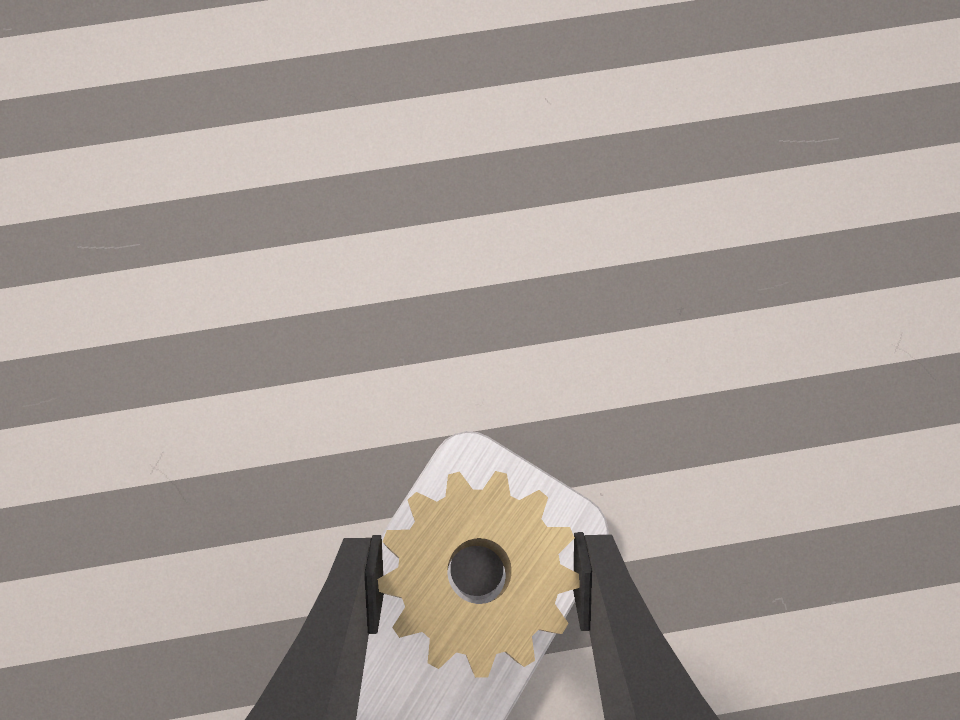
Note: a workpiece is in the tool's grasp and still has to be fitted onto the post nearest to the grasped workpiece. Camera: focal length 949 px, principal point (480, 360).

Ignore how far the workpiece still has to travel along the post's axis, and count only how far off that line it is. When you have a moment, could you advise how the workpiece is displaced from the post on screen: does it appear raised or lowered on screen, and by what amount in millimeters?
Lowered, 1.4 mm
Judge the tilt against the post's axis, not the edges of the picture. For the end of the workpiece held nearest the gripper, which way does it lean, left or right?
right
